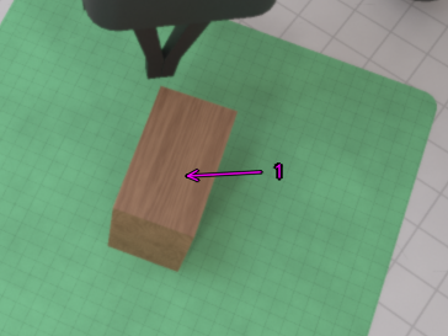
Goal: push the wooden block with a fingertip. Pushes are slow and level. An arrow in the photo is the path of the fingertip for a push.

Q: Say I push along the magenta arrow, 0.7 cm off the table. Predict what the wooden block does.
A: It slides, and turns counterclockwise by about 35° (seen from above).
